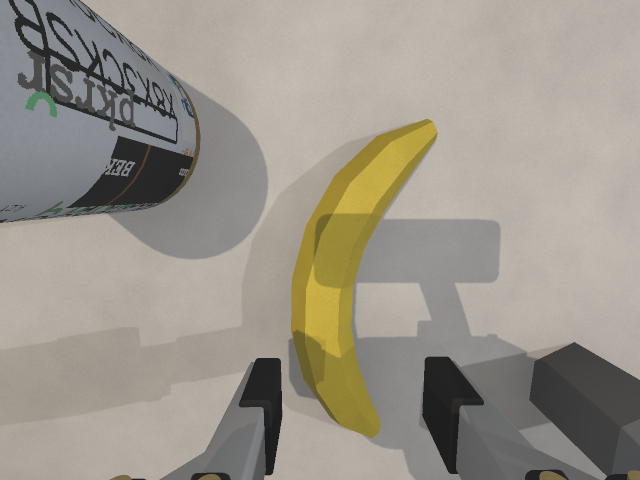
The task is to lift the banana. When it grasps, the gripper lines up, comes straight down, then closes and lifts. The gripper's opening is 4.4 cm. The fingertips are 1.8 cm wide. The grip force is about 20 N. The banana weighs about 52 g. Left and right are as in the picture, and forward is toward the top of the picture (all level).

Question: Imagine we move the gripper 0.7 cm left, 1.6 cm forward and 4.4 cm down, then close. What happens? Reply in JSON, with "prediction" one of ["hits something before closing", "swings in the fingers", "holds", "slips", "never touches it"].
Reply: {"prediction": "holds"}

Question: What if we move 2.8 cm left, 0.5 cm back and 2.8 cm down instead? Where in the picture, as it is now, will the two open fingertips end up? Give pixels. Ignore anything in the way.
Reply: [221, 357] and [330, 356]

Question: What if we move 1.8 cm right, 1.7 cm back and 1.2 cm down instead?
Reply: [338, 410] and [460, 409]

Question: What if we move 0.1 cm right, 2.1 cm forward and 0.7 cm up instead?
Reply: [279, 333] and [436, 331]

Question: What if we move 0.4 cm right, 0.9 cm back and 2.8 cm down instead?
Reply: [301, 366] and [409, 365]

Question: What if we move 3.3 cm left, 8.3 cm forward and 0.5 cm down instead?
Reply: [163, 114] and [315, 114]

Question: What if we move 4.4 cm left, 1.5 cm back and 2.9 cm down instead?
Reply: [184, 379] and [292, 378]

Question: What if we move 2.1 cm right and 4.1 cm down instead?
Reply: [340, 330] and [439, 329]
